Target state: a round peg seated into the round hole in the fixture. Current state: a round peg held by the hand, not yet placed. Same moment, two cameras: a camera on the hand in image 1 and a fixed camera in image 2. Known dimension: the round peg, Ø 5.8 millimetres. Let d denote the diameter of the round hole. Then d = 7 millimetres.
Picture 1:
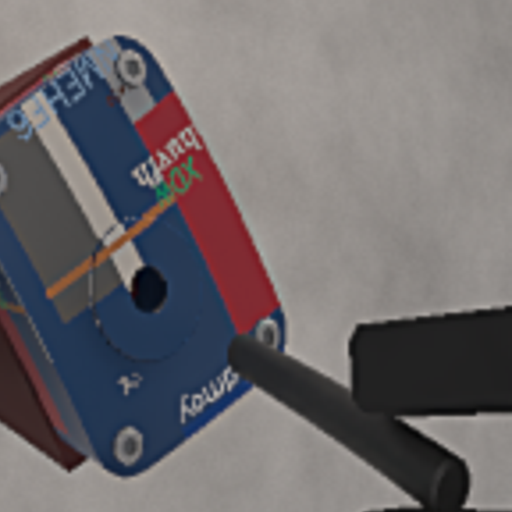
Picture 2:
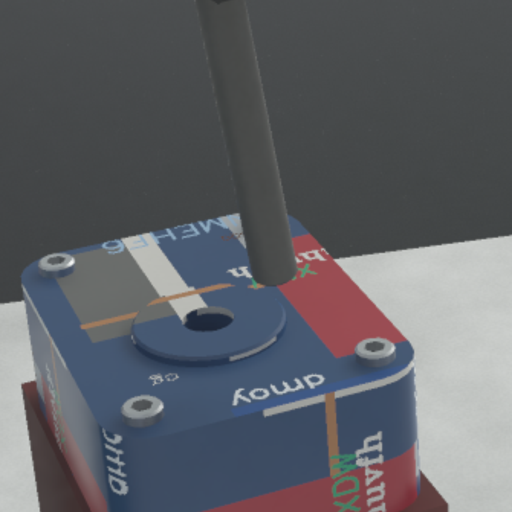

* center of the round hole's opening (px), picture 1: (149, 289)
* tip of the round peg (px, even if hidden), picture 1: (241, 353)
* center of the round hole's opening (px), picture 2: (208, 319)
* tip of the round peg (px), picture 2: (275, 276)
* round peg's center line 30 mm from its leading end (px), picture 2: (232, 63)
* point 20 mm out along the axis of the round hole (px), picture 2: (194, 183)
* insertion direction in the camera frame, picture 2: [0.05, 0.91, 0.41]
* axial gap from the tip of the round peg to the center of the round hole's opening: 10.8 mm
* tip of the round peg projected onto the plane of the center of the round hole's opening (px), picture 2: (281, 350)
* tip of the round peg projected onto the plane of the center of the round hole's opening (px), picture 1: (209, 344)
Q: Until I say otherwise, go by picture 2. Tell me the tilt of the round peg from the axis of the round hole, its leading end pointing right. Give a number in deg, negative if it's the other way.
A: 6
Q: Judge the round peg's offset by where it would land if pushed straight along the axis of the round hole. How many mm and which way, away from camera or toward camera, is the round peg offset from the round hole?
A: 10.4 mm toward the camera.
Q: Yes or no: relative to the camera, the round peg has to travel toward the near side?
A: No
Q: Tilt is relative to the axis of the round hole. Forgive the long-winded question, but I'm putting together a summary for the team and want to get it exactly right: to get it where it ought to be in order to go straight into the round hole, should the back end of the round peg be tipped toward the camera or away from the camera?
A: Away
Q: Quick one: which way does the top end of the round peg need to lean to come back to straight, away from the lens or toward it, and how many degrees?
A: Away from the lens, 4°
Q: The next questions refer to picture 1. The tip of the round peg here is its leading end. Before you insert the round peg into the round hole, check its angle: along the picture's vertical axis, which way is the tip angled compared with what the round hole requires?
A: Up
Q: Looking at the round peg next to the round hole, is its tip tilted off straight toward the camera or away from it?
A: Its tip is tilted off away from the camera.
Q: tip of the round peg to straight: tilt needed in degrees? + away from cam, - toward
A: -4°
